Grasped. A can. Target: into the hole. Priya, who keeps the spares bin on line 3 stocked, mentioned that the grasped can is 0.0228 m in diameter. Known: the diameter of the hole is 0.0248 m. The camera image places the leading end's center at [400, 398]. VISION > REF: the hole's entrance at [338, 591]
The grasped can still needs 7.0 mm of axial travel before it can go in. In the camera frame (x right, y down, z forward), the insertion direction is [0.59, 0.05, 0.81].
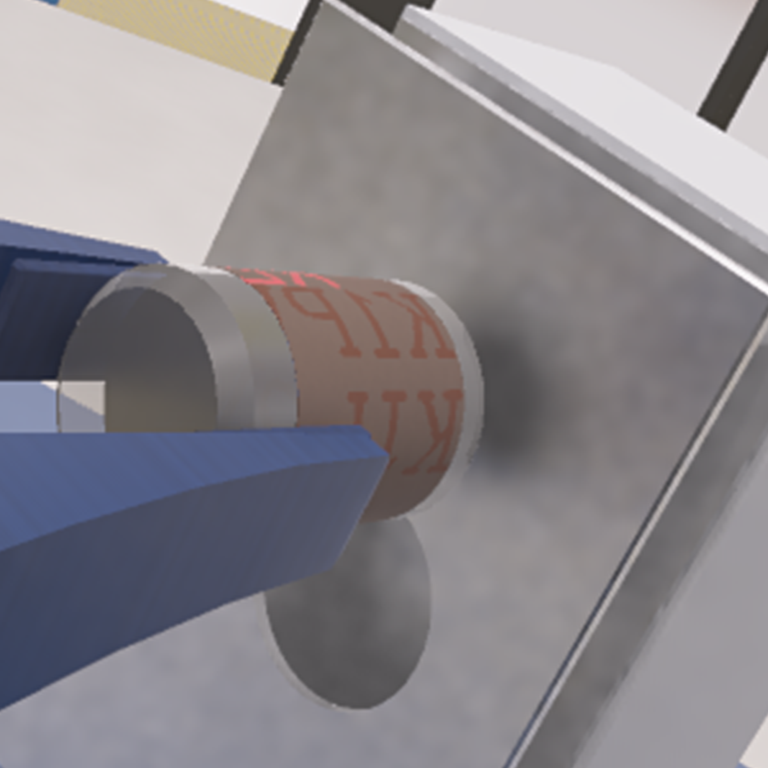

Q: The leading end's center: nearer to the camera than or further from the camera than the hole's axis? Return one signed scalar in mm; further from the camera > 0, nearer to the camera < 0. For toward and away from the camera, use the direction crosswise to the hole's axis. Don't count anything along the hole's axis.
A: -16.3

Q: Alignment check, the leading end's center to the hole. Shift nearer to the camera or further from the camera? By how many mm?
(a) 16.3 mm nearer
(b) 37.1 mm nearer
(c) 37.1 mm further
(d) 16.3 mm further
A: d

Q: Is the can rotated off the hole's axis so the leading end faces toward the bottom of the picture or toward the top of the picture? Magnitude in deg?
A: 0.0°

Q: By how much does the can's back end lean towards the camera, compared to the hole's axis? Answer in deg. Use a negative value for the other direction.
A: 0.0
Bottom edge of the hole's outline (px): [349, 712]
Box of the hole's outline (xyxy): [253, 473, 431, 712]
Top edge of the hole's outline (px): [327, 473]
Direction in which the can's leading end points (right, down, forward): [0.59, 0.05, 0.81]
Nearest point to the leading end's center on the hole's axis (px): [293, 599]
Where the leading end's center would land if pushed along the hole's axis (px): [443, 397]
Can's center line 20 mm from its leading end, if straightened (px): [256, 401]
